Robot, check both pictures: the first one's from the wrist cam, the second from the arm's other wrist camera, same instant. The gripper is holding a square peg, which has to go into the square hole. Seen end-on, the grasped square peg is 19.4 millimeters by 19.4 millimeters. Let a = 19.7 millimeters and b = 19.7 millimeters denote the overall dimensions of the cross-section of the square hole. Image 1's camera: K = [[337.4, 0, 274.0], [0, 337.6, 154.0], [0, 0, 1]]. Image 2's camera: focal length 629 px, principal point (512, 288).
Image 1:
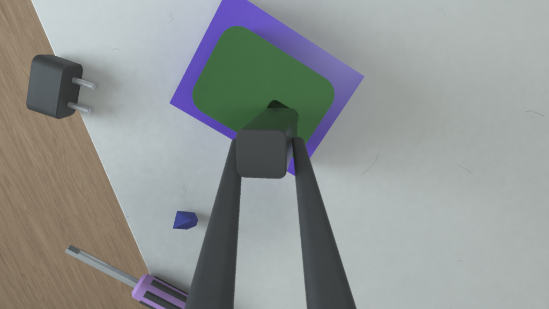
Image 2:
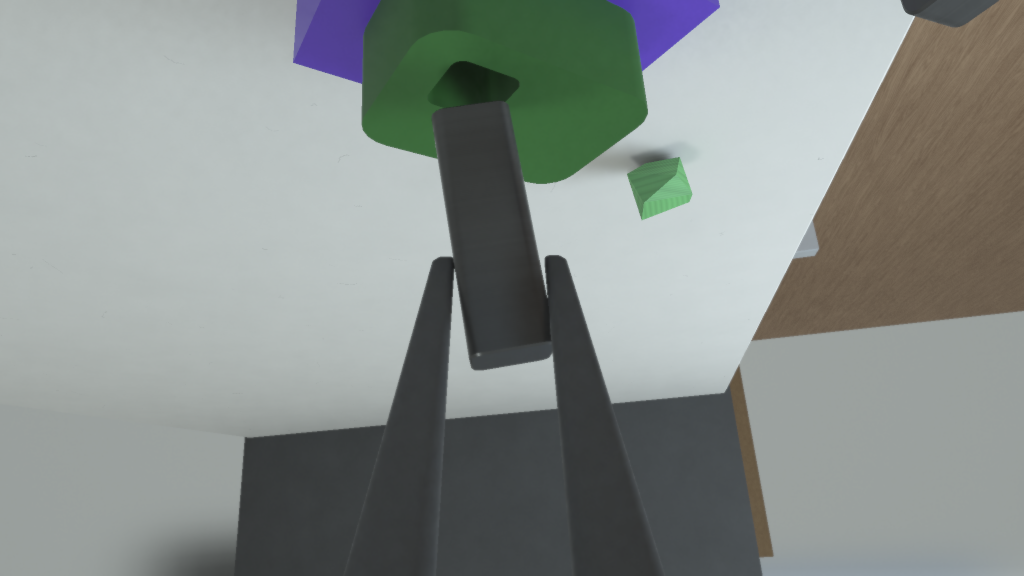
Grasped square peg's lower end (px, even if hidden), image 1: (279, 125)
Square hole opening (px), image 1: (278, 121)
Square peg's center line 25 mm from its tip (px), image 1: (273, 134)
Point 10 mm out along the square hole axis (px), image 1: (278, 124)
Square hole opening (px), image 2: (473, 91)
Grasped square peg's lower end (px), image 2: (471, 125)
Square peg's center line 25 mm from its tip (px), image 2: (486, 213)
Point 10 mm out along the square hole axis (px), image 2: (474, 124)
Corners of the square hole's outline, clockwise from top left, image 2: (457, 57), (524, 81), (486, 121), (422, 101)
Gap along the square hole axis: 10 mm
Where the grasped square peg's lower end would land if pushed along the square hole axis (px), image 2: (469, 90)
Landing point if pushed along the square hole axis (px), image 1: (279, 121)

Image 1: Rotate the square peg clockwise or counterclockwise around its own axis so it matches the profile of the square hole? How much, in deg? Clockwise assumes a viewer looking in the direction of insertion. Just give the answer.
32° clockwise

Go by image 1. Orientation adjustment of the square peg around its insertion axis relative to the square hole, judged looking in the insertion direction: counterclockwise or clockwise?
clockwise

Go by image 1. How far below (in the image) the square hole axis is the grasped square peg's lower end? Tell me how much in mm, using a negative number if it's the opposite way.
0

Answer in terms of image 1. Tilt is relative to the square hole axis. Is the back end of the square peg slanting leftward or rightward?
It slants leftward.

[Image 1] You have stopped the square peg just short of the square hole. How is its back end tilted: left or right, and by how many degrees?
Left, 7°

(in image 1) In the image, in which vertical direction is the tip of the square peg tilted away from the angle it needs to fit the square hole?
Down

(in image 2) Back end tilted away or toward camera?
away
